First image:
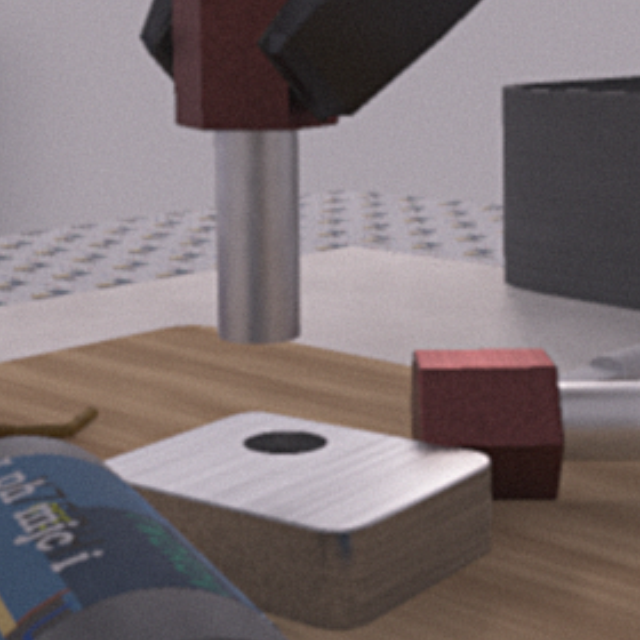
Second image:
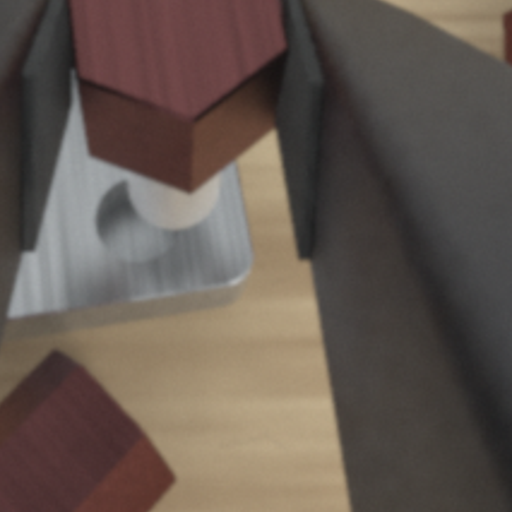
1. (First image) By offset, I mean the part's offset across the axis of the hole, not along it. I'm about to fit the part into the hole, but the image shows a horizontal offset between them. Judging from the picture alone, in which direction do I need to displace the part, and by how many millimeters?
Right, 3.7 mm.

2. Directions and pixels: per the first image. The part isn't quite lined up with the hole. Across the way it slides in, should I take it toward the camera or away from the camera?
toward

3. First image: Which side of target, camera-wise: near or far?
Far.
